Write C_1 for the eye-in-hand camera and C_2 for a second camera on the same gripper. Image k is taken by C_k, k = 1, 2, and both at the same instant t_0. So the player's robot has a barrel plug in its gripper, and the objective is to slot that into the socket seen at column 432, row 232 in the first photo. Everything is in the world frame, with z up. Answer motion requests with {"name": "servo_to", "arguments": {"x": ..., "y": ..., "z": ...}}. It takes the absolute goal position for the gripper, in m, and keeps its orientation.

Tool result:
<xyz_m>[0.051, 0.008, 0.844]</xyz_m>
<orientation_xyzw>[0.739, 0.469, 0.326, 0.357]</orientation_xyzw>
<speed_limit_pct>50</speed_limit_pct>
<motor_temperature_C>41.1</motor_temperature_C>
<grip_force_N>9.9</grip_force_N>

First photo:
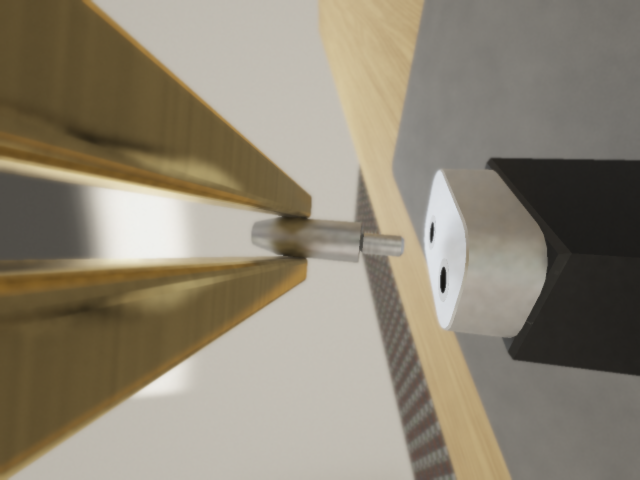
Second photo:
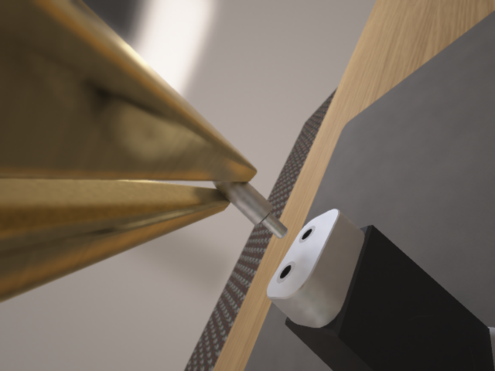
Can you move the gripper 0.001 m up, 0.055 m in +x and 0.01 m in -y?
{"name": "servo_to", "arguments": {"x": 0.106, "y": -0.002, "z": 0.845}}
